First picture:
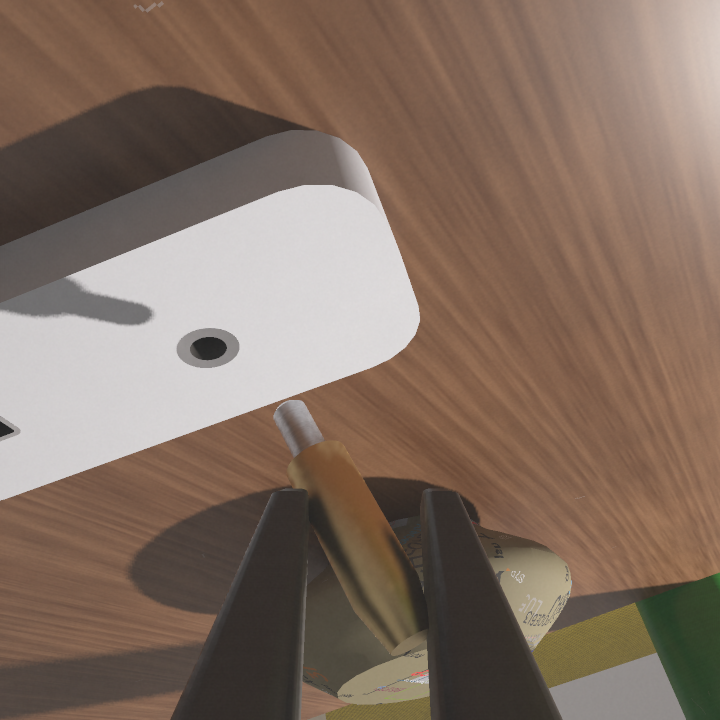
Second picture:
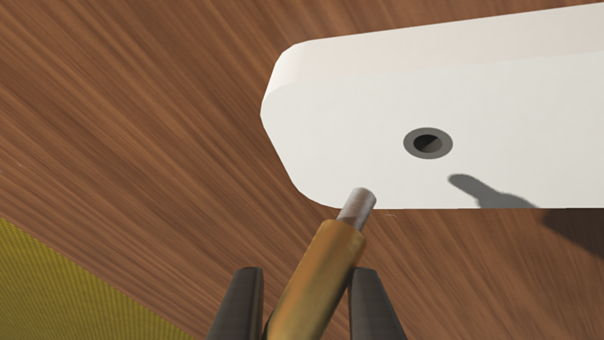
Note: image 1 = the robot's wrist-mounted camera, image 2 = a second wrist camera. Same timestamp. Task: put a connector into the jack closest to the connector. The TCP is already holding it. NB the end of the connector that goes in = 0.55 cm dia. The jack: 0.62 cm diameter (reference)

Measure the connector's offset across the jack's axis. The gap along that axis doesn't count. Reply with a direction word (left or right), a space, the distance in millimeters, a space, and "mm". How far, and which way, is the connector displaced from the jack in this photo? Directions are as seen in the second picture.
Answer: left 11.7 mm
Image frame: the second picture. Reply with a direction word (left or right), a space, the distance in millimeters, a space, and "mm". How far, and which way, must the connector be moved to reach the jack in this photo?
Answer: right 11.7 mm
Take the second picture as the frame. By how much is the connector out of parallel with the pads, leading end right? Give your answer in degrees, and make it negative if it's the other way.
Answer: 27
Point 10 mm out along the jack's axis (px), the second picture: (425, 180)
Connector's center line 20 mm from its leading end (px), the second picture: (323, 273)
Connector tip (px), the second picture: (365, 193)
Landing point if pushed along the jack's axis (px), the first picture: (275, 335)
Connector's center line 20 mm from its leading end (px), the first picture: (342, 510)
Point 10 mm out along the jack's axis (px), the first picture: (212, 395)
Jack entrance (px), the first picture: (208, 348)
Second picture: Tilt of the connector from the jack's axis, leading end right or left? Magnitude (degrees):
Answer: 15 degrees right
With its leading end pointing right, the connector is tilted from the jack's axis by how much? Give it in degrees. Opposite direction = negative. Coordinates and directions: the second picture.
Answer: 15
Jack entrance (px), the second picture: (427, 143)
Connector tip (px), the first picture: (287, 408)
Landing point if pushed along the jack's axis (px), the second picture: (374, 137)
